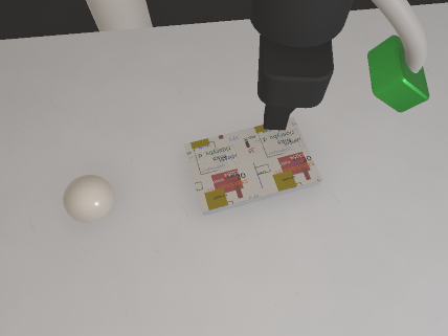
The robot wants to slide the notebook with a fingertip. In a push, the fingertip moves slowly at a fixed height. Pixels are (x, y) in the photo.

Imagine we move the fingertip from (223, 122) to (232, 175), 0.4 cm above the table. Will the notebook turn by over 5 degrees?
Yes.
